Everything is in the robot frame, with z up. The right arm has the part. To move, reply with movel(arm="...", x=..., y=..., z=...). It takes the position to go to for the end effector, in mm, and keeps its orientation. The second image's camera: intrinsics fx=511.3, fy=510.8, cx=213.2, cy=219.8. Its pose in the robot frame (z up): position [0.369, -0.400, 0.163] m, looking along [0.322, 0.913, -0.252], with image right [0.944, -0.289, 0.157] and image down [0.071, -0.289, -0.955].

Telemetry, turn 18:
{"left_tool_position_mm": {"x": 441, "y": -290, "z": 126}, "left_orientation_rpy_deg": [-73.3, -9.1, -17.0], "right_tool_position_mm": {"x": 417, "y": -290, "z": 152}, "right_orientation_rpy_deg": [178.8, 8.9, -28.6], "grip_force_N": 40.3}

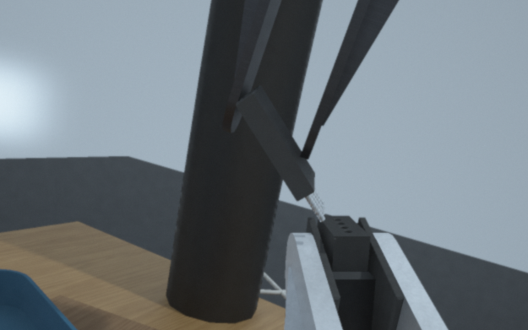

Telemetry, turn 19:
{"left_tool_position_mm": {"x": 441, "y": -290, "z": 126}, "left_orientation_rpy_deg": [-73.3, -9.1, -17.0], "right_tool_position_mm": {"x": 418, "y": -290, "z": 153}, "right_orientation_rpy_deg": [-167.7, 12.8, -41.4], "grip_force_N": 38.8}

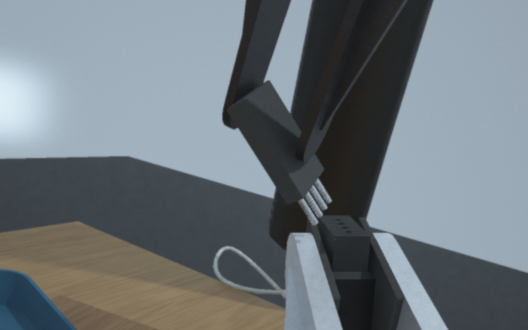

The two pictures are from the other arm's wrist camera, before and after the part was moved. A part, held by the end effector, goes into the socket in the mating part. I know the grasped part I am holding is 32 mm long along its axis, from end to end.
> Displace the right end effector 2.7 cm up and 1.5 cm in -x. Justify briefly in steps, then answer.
Now at {"x": 418, "y": -290, "z": 153}
Move by {"x": -15, "y": 0, "z": 27}
x: 418 - 15 = 403
y: -290 + 0 = -290
z: 153 + 27 = 180
=> movel(arm="right", x=403, y=-290, z=180)
